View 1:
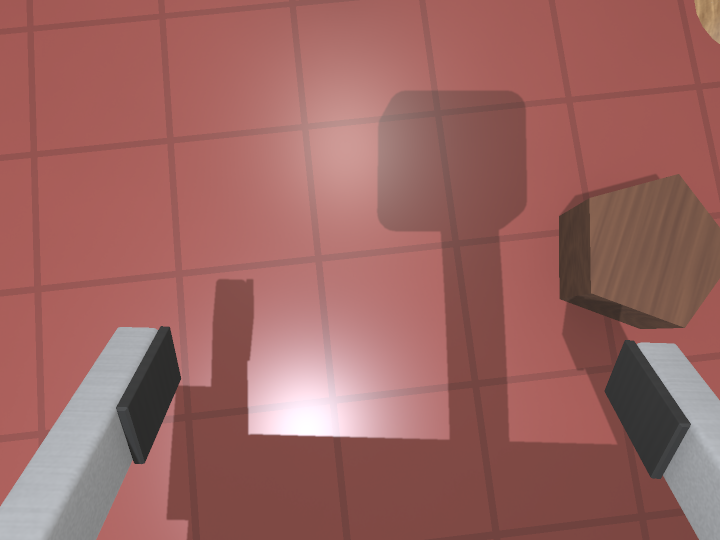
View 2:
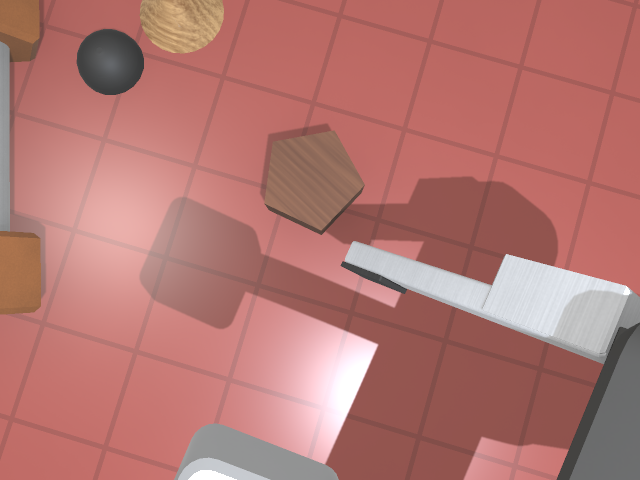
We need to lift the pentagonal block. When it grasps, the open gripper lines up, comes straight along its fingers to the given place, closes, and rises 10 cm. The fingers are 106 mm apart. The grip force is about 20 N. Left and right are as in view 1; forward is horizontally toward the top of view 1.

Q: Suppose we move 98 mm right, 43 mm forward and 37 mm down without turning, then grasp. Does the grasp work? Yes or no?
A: No

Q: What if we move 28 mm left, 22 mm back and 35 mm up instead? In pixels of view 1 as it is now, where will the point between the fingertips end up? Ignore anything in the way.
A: (245, 502)

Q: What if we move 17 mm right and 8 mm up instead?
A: (473, 360)

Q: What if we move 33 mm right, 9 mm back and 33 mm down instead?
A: (494, 385)
